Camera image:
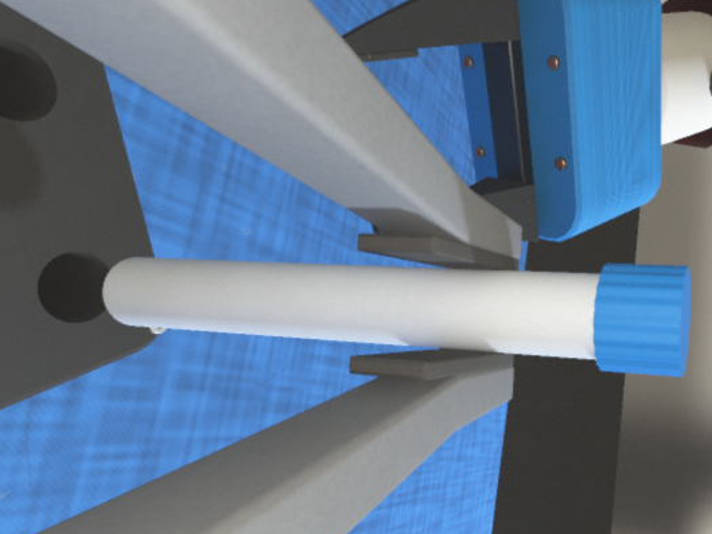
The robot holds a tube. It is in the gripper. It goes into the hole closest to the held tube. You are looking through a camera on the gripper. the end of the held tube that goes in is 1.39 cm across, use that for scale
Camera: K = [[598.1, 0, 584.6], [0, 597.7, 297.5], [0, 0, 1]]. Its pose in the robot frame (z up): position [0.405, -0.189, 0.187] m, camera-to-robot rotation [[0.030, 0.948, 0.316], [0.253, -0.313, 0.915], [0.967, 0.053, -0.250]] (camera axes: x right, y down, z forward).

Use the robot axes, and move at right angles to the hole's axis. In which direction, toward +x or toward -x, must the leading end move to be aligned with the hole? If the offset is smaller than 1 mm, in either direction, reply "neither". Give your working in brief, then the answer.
Move toward the bottom of the picture ≈ -0.1 mm, along [0.93, -0.36, 0.00]
Move further from the camera ≈ 0.0 mm, along [0.36, 0.93, 0.00]
x: -0.1 × 0.93 + 0.0 × 0.36 = -0.1 mm
Final answer: neither
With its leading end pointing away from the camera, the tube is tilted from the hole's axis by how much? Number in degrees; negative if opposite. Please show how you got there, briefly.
Leading end at [134, 291]
50 mm back along its center line: [349, 303]
If it were straight, that would be at [349, 305]
The difference has a component of 0.0 px nearer to the camera
At about 3.48 px/mm, that's 0.0 / 3.48 = 0.0 mm
Its tail end leans asin(0.0 / 50) = 0° that way
Final answer: 0
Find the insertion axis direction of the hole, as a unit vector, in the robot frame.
[0.00, 0.00, -1.00]
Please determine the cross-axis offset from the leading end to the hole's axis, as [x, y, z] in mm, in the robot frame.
[0.0, 0.0, 0.0]
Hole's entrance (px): [78, 287]
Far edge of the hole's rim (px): [114, 289]
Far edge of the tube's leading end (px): [163, 293]
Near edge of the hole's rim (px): [37, 284]
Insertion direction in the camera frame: [-0.97, -0.05, 0.25]
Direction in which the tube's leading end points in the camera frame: [-0.97, -0.05, 0.25]
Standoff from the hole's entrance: 15.1 mm
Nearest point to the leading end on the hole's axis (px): [134, 291]
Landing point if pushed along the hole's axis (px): [77, 287]
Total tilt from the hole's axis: 0°
